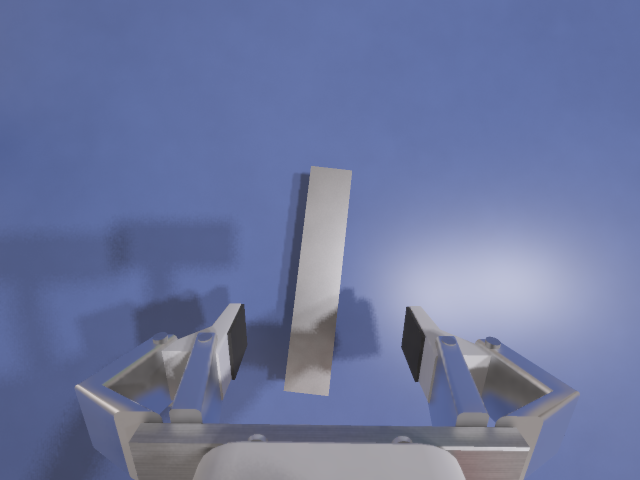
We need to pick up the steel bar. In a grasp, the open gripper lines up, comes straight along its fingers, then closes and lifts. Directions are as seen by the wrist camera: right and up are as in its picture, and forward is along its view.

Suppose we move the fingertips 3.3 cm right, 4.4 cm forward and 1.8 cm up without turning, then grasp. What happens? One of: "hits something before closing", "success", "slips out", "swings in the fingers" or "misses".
hits something before closing

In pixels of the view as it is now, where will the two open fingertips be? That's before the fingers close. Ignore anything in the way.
[321, 271] and [438, 273]

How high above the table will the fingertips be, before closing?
1.0 cm

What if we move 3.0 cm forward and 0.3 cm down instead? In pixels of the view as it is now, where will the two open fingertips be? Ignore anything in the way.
[260, 314] and [387, 316]
